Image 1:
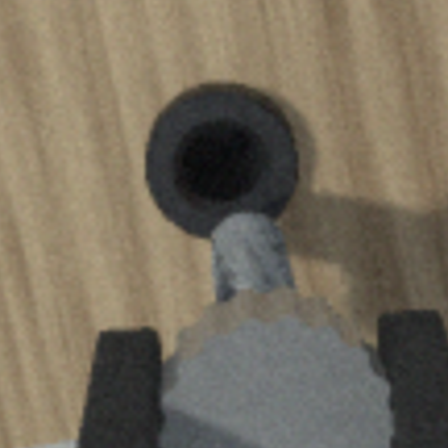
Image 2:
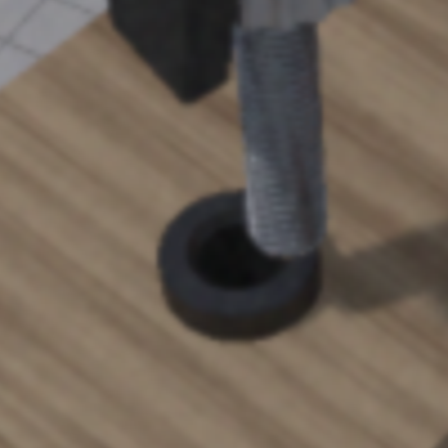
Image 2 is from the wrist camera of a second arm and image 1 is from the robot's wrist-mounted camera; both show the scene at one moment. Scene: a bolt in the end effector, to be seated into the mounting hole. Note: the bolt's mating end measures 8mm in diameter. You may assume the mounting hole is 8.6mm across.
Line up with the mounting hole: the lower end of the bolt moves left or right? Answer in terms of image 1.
Left

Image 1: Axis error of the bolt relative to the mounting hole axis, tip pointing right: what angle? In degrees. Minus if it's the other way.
-2

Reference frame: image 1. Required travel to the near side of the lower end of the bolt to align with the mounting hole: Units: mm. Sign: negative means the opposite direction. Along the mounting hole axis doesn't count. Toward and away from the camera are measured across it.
+6.3

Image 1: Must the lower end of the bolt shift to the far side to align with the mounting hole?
No
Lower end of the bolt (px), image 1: (247, 246)
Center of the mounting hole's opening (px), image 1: (221, 168)
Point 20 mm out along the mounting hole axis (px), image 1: (224, 226)
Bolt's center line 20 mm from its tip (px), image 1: (258, 316)
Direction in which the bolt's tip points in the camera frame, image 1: [0.02, -0.17, 0.99]
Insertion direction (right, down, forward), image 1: [0.04, -0.17, 0.98]
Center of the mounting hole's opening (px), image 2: (238, 249)
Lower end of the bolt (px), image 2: (289, 228)
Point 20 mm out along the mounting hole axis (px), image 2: (222, 121)
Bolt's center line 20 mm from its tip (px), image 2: (279, 92)
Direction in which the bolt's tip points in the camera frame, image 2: [-0.07, 0.58, 0.81]
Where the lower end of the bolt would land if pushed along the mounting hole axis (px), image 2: (293, 275)
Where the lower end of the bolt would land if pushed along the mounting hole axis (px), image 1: (245, 223)

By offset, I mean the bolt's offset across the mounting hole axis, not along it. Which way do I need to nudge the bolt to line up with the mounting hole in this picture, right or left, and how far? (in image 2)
Left, 5.3 mm

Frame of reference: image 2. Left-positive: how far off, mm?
-5.3 mm
